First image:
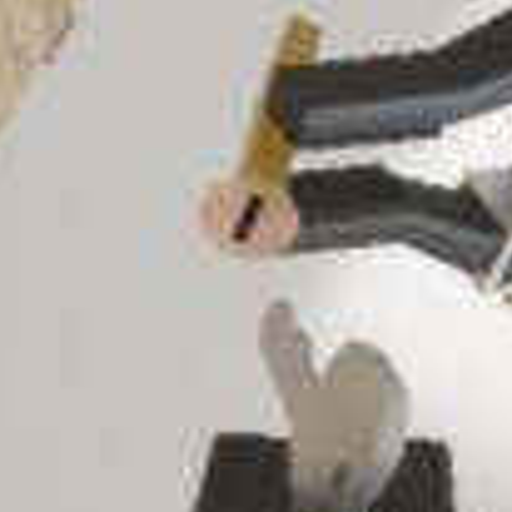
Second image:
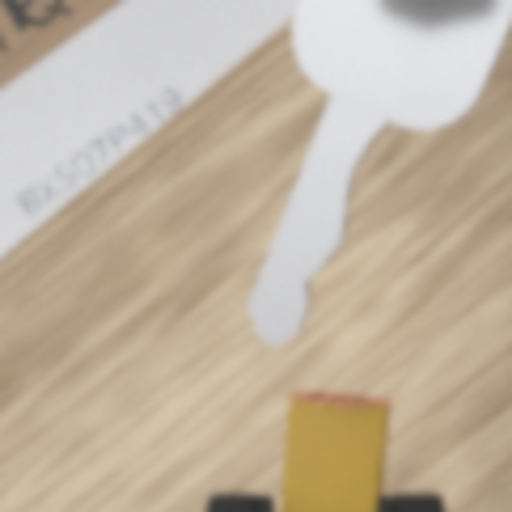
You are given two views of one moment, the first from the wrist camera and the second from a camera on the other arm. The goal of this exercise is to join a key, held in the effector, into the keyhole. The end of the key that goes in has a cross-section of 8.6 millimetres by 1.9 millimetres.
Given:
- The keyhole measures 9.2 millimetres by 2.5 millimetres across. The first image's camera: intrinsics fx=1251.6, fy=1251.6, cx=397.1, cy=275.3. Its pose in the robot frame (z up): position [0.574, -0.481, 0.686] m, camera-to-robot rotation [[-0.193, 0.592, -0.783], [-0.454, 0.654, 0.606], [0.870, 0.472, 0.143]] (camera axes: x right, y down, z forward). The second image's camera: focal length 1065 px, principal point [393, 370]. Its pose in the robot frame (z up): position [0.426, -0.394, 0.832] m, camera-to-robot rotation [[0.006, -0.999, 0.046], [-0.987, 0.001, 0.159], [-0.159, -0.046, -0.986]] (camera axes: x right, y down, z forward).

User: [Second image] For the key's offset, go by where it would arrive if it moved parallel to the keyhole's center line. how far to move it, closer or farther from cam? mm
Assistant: farther, 6.6 mm
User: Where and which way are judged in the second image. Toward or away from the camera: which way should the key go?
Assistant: Away from the camera
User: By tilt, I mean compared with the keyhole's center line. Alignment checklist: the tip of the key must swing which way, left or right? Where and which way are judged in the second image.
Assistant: right
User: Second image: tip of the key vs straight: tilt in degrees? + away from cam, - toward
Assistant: +14°
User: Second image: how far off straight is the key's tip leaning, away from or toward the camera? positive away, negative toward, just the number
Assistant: +14°
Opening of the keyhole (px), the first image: [248, 219]
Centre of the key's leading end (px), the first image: [273, 310]
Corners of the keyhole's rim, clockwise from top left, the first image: [251, 192], [267, 198], [244, 245], [229, 239]
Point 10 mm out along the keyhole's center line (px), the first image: [237, 257]
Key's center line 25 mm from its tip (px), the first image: [305, 382]
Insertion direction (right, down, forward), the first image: [0.05, -0.57, 0.82]
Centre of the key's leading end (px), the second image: [271, 341]
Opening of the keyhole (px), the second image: [341, 399]
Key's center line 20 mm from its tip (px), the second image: [329, 198]
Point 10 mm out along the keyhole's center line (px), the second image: [347, 326]
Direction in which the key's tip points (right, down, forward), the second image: [-0.39, 0.87, 0.29]
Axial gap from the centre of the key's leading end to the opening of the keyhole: 7.5 mm
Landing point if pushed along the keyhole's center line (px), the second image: [266, 399]
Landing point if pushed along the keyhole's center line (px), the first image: [279, 281]
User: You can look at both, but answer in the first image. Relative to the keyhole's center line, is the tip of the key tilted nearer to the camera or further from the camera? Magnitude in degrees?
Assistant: 18° further
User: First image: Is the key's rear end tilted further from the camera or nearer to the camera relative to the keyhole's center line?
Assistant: Nearer
